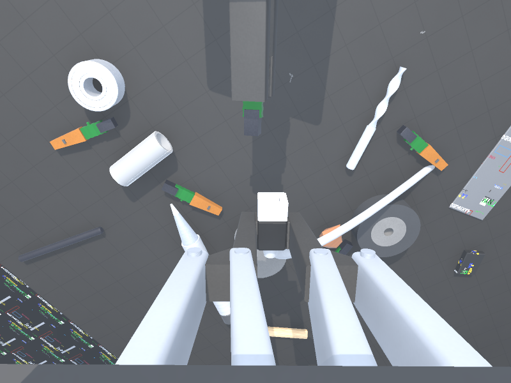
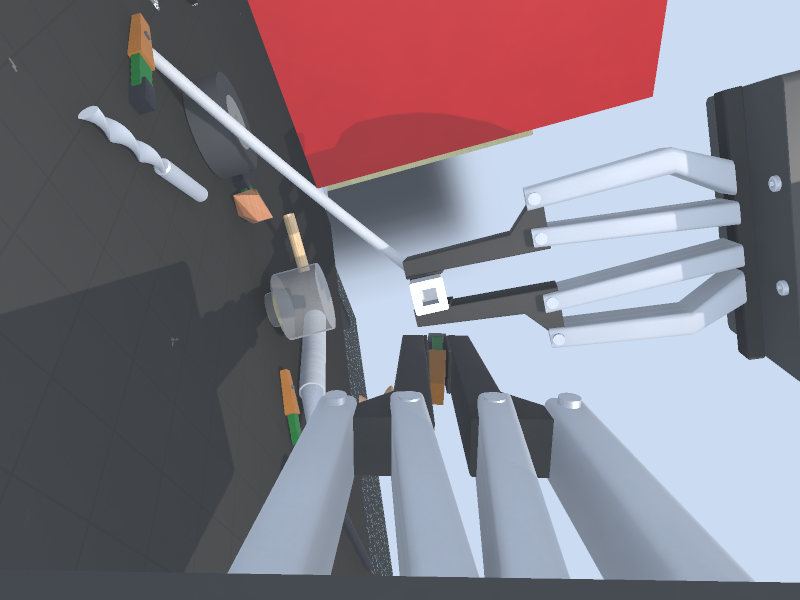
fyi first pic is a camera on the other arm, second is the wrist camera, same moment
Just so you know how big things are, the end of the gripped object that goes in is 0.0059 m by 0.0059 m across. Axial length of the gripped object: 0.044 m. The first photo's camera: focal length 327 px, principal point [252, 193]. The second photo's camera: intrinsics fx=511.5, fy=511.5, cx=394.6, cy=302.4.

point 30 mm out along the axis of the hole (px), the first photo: [275, 131]
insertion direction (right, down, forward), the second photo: [0.04, -0.23, 0.97]
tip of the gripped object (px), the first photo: [252, 134]
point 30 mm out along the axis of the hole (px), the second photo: [431, 316]
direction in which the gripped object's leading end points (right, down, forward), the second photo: [0.08, -0.23, 0.97]
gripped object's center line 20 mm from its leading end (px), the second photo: [436, 361]
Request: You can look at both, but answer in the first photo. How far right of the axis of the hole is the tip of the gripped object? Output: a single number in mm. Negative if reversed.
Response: -9.3
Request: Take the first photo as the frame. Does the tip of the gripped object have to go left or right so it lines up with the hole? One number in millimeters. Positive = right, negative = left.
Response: 9.3
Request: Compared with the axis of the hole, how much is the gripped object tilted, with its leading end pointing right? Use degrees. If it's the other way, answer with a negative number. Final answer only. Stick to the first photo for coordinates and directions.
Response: -0.2
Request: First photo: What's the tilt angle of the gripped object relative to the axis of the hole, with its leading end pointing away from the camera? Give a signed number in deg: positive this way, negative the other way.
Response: -2.4
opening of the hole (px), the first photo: [272, 198]
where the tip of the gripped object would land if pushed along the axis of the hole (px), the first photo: [251, 197]
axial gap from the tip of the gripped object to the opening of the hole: 28.6 mm
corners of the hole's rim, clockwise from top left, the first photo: [265, 195], [279, 195], [280, 201], [265, 201]
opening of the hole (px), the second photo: [429, 296]
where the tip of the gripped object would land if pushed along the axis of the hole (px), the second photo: [433, 319]
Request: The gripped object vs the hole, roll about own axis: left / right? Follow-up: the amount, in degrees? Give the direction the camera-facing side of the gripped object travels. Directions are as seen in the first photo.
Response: 13.7° left
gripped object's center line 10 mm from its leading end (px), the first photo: [253, 109]
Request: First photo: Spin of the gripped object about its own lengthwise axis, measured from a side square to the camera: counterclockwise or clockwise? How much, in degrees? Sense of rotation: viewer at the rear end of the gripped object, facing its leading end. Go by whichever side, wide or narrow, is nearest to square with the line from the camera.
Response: Can't tell exactly from this view: probably between 20.0° clockwise and 13.0° counterclockwise. I'd look again from closer, or from another side.
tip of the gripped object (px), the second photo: [436, 341]
